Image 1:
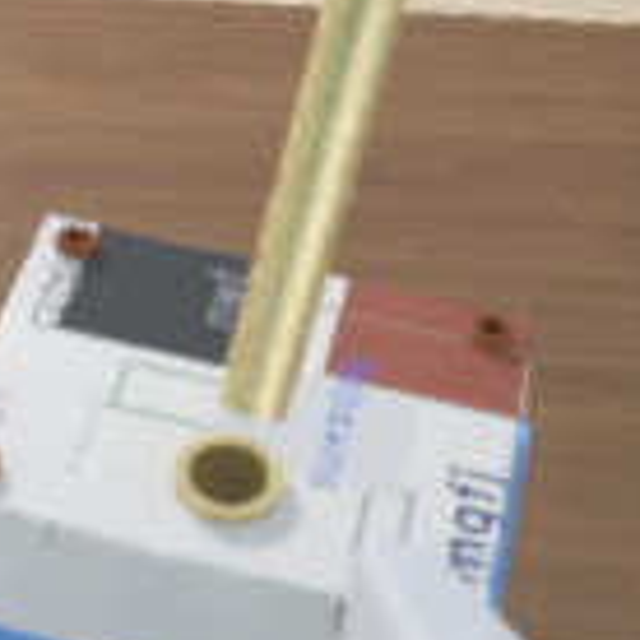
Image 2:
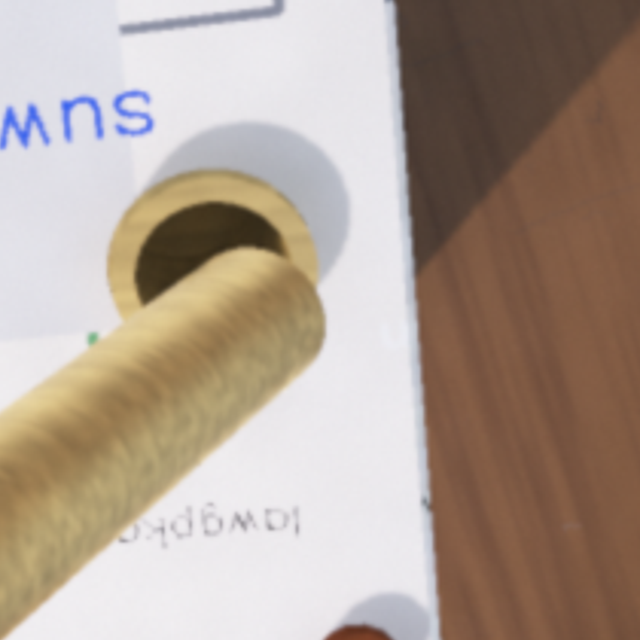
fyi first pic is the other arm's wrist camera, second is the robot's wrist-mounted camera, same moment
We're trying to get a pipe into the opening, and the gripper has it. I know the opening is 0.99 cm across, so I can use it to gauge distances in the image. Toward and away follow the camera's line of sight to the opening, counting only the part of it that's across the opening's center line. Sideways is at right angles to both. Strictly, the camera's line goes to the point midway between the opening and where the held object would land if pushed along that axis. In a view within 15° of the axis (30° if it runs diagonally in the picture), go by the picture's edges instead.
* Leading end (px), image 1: (253, 406)
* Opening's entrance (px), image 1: (228, 473)
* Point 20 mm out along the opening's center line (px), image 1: (242, 358)
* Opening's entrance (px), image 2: (213, 274)
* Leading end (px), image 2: (255, 317)
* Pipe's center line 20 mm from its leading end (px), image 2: (117, 427)
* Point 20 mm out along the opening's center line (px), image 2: (258, 392)
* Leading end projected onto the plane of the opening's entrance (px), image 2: (224, 243)
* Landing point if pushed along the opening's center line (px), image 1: (243, 482)
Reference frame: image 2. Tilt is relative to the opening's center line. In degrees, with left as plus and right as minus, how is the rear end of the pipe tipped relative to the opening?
+25.4°
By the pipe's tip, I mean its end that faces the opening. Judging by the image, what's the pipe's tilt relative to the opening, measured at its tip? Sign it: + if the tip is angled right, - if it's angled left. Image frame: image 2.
25.4°
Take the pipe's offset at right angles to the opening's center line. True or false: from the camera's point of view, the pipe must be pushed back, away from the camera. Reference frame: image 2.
True
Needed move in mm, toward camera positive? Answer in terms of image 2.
-1.7 mm
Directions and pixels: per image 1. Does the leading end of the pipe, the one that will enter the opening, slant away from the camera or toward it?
toward
